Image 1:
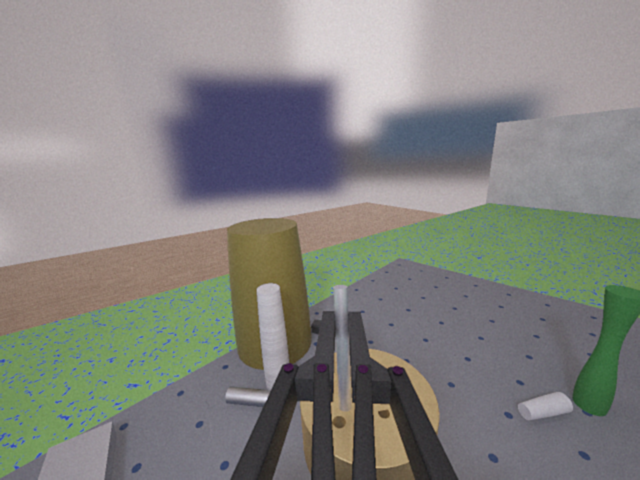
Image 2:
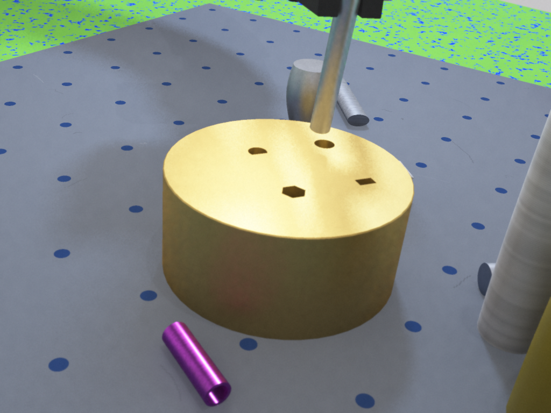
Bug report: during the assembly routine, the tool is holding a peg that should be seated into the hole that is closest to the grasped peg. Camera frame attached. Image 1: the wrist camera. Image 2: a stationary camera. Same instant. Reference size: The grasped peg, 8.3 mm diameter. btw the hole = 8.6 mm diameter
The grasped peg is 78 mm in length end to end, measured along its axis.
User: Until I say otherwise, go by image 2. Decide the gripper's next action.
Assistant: Swing the peg's back end 4.1° left and 9.4° to the far side, pivoting on its lower end. Move the peg 0.0027 m right and 0.0045 m to the far side. Then guide it straight in.
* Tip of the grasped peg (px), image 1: [345, 406]
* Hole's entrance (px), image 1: [339, 421]
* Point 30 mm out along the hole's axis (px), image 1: [338, 384]
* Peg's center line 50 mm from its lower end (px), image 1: [342, 331]
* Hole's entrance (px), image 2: [324, 143]
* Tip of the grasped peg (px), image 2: [319, 128]
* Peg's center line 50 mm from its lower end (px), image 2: [346, 9]
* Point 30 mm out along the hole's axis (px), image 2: [334, 74]
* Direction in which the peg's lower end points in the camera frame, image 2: [-0.14, 0.75, 0.64]
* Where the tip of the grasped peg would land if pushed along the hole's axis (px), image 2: [317, 147]
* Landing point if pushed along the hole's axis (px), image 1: [345, 417]
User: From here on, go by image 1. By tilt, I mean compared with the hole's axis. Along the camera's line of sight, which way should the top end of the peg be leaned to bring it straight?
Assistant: Toward the camera
